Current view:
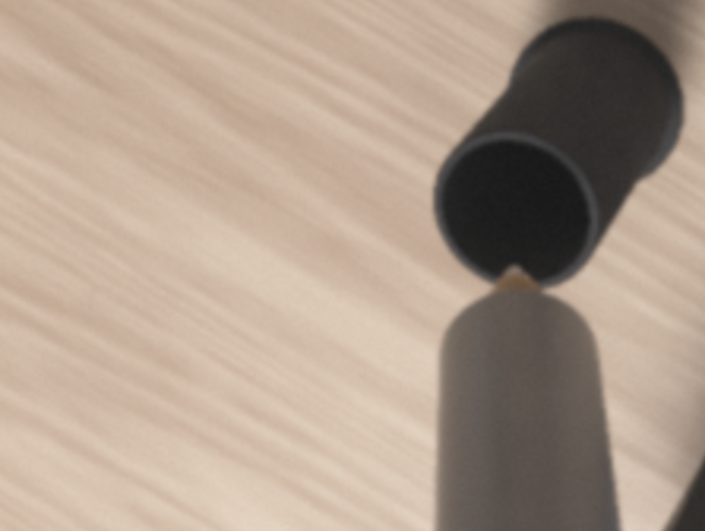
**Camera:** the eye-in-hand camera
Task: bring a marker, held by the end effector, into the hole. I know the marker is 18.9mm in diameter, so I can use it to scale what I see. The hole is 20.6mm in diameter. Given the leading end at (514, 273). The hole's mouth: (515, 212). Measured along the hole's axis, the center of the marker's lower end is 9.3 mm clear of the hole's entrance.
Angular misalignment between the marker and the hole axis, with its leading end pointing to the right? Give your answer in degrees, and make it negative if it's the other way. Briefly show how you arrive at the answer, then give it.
Leading end at (514, 273)
50 mm back along its center line: (525, 484)
If it were straight, that would be at (378, 469)
The difference has a component of 141.4 px to the right
At about 9.17 px/mm, that's 141.4 / 9.17 = 15.4 mm
Its tail end leans asin(15.4 / 50) = 18° that way, so its leading end points to the left
Answer: -18
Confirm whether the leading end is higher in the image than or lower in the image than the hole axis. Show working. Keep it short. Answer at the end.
Leading end at (514, 273), hole at (515, 212)
Gap along the axis ≈ 9.3 mm
Pushed straight in, it lands at (534, 243)
Its miss has a component of 29.0 px toward the bottom of the picture
Scale that way ≈ 6.93 px/mm
Offset = 29.0 / 6.93 = 4.2 mm
Answer: Lower
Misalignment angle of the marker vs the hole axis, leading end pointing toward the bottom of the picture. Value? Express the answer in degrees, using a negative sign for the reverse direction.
0
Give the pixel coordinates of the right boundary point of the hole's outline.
(590, 222)
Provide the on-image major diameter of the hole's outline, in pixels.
156 px
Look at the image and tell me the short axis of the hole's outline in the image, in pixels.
136 px
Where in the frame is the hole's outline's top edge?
(515, 139)
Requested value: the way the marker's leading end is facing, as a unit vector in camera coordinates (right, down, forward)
[0.00, -0.33, 0.94]
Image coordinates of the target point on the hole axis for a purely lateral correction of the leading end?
(494, 240)
